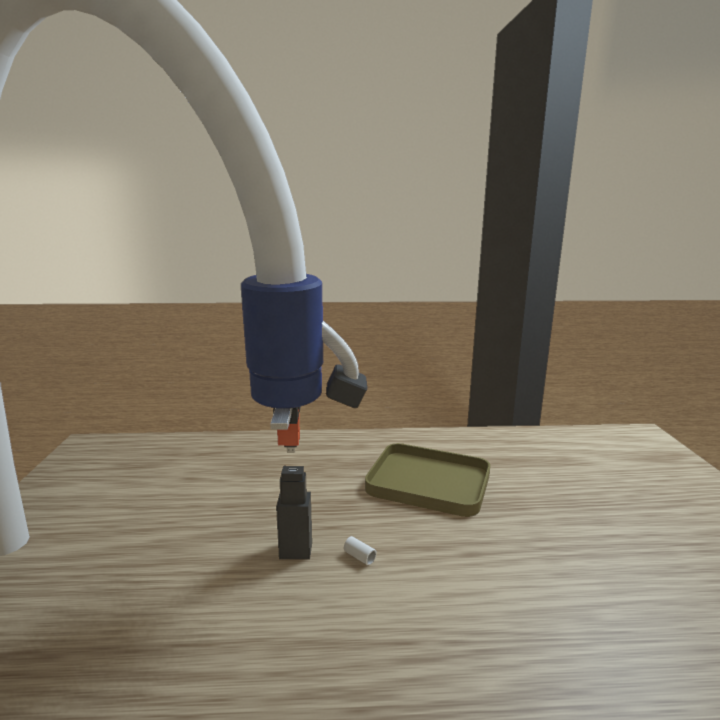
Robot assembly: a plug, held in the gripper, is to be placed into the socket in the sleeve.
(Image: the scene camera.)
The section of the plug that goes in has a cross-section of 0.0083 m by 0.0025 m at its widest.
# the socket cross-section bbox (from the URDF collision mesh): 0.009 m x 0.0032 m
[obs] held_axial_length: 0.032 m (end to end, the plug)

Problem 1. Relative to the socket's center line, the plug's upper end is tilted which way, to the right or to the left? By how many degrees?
Can't tell exactly from this view: somewhere between 9.0° left and 23.0° right. A closer look or another angle would help.

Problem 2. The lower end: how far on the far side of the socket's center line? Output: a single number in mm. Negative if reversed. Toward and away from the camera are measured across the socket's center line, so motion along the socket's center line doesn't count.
-1.4

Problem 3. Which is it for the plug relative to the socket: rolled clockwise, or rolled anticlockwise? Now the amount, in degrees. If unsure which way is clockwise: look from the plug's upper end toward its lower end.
Can't tell exactly from this view: somewhere between 25.0° clockwise and 29.0° anticlockwise. I'd look again from closer, or from another side.

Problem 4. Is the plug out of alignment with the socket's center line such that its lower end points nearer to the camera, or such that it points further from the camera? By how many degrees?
Can't tell exactly from this view: somewhere between 13.0° nearer and 19.0° further. I'd look again from closer, or from another side.

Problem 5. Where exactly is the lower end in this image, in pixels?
[291, 452]

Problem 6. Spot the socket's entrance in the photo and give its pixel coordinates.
[292, 469]

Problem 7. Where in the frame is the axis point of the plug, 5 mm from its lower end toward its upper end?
[290, 447]

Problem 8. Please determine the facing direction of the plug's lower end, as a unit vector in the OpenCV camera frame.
[-0.01, 0.94, 0.35]

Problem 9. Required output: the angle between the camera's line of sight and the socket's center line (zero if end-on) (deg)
60.0°

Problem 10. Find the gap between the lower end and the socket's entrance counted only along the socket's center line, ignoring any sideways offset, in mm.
20.0 mm

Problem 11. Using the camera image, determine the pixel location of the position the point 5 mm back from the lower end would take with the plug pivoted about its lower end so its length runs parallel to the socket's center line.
[290, 447]

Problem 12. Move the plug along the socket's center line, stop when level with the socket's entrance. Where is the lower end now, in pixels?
[291, 470]
